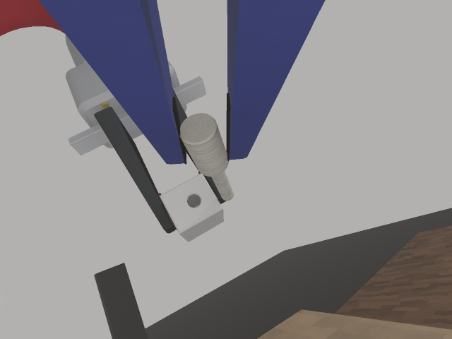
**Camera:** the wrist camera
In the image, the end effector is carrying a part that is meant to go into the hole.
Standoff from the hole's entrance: 1 mm
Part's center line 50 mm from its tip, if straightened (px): [228, 154]
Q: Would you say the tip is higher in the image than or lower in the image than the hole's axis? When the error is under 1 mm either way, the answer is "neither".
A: Higher
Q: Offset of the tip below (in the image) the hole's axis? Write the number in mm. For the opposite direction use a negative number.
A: -3
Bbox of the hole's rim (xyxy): [187, 194, 200, 207]
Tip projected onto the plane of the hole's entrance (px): [227, 195]
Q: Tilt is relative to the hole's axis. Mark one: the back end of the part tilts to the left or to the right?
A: left
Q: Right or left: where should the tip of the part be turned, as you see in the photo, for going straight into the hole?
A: left
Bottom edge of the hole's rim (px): [193, 207]
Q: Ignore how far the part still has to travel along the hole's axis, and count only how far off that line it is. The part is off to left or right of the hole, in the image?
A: Right
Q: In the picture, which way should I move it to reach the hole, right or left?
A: left
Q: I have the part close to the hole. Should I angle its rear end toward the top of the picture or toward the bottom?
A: Bottom
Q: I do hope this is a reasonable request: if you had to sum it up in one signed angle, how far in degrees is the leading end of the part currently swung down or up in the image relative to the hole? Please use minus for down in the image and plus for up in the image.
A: -9.0°
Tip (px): [227, 194]
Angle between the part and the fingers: 11.1°
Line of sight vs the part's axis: 26.4°
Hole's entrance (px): [193, 200]
